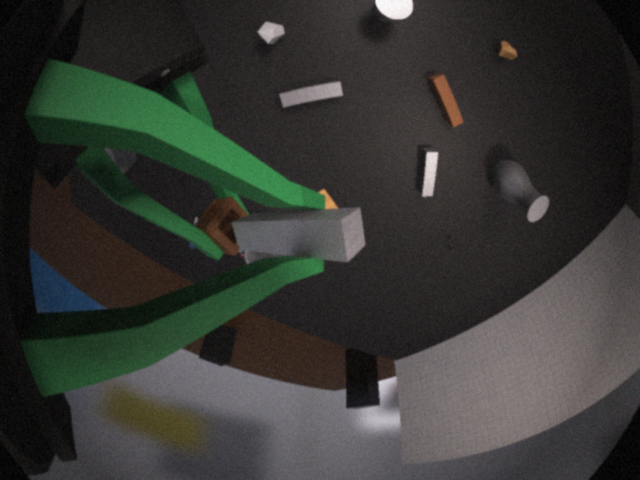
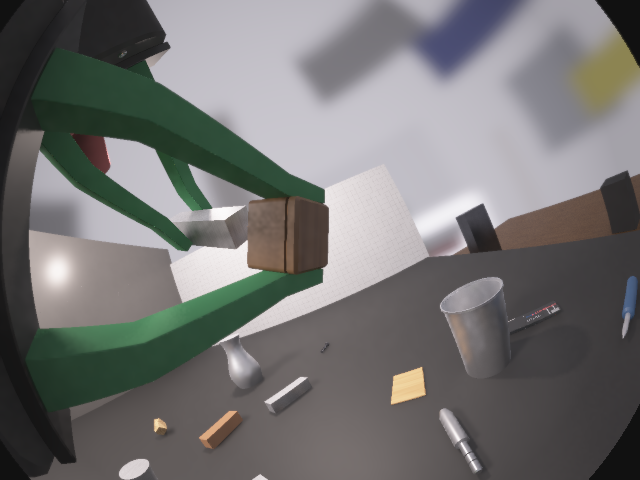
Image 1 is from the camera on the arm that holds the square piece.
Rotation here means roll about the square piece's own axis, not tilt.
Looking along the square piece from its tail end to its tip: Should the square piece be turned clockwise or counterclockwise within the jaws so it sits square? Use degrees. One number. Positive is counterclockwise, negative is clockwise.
-21
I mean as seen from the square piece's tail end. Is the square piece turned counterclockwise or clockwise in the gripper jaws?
Counterclockwise
